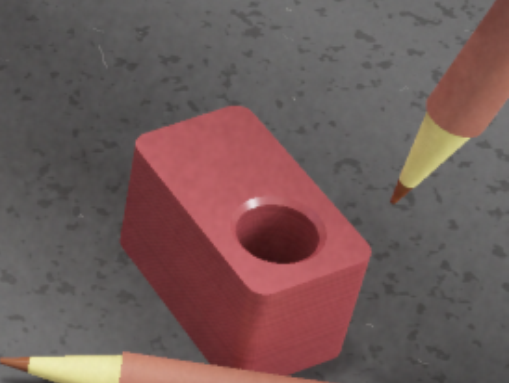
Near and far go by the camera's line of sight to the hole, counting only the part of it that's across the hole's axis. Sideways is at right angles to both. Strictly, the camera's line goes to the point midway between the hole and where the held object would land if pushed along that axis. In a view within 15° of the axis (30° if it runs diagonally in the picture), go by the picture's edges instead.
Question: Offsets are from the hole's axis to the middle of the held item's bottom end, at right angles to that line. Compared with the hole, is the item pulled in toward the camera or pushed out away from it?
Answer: Pulled in

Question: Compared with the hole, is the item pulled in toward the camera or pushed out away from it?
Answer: Pulled in

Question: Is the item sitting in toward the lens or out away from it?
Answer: in

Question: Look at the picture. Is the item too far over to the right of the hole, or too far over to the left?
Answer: right

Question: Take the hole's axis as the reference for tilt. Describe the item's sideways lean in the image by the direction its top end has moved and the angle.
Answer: Right, 14°

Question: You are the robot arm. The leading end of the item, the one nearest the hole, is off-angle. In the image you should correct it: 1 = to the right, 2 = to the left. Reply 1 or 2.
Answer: 1
